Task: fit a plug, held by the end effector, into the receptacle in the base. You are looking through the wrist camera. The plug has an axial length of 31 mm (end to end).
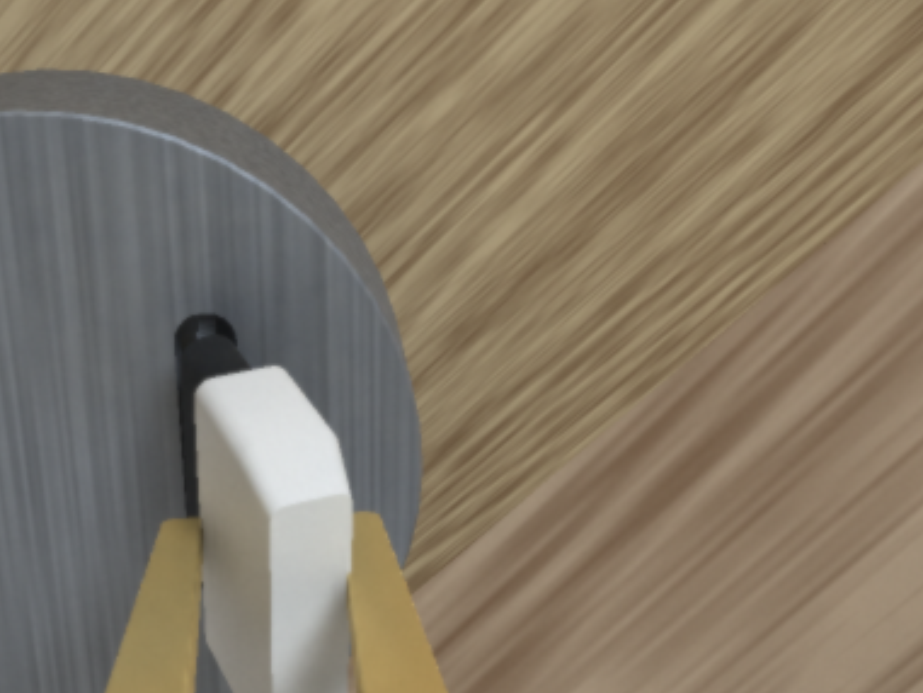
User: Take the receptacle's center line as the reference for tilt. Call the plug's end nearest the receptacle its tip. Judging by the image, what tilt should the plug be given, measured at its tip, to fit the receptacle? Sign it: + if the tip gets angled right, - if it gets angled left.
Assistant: 20.7°

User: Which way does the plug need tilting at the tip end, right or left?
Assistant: Right

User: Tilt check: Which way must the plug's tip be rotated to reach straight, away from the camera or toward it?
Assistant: The tip must be rotated 6.3° away from the camera.
